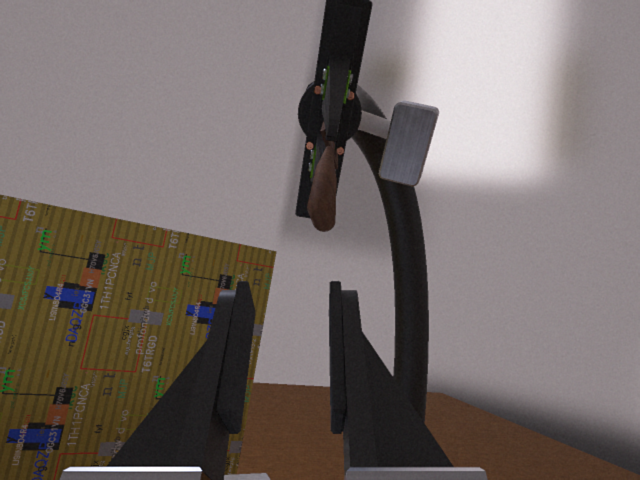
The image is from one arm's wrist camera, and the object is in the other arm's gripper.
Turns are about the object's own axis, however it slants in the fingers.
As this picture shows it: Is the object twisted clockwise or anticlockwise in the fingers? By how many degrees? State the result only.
29° anticlockwise
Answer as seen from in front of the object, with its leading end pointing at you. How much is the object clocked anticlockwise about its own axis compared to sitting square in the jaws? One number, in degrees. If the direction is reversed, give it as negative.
29
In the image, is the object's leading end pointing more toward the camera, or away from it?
Toward
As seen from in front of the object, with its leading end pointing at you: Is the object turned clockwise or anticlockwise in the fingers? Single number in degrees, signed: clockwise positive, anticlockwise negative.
-29
